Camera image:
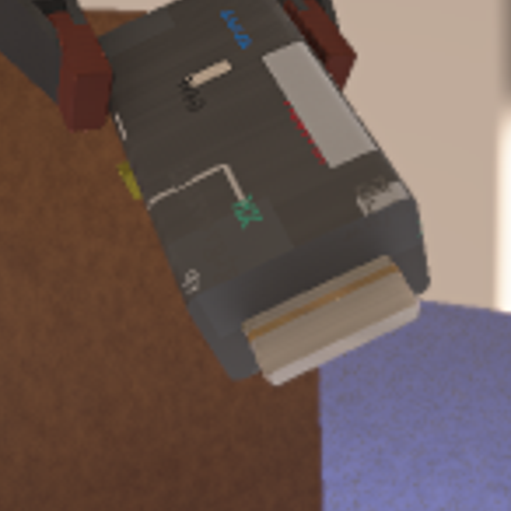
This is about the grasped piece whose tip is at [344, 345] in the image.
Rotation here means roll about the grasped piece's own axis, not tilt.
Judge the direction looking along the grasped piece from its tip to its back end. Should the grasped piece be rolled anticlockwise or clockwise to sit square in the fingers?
Clockwise
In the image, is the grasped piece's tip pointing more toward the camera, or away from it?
Toward
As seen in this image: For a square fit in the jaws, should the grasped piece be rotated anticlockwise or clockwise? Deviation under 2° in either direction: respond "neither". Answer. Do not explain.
Clockwise
